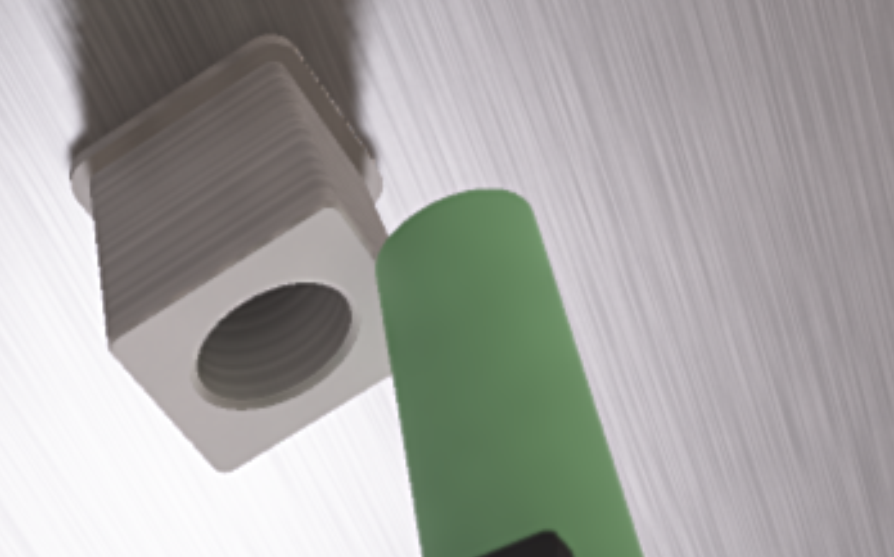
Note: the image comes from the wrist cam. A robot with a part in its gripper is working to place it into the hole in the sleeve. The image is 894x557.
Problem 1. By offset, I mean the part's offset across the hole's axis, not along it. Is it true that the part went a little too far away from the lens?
No
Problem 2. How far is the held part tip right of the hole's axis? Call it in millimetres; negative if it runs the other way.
18.5
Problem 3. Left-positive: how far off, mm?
-18.5 mm
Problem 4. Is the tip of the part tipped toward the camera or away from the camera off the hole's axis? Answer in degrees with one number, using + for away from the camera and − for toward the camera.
-4
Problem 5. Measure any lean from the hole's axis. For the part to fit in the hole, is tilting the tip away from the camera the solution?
Yes
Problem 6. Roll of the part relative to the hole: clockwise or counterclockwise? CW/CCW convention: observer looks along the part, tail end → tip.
Counterclockwise
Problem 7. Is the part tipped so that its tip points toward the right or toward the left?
Its tip points toward the right.
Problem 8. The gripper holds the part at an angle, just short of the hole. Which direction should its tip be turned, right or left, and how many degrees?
Left, 8 degrees
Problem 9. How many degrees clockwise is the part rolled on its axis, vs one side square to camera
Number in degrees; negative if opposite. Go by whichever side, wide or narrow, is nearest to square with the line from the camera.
-21
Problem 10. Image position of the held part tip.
x=454, y=246
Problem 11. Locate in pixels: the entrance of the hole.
x=275, y=346
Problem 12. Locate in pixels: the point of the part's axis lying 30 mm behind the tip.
x=511, y=487
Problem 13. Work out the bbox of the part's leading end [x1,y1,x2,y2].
[375, 188, 534, 302]
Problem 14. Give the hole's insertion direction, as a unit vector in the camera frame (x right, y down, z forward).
[-0.17, -0.48, 0.86]
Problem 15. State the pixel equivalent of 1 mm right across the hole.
10.7
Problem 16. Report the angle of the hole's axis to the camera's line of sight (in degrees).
35°
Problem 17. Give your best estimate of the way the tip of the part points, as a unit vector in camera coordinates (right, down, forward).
[-0.06, -0.58, 0.81]
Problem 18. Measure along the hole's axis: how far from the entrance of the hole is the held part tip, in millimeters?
2.7 mm
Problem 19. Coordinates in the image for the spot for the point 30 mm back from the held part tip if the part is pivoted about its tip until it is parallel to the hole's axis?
x=560, y=451
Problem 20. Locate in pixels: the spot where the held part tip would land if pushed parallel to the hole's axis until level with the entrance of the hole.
x=447, y=232
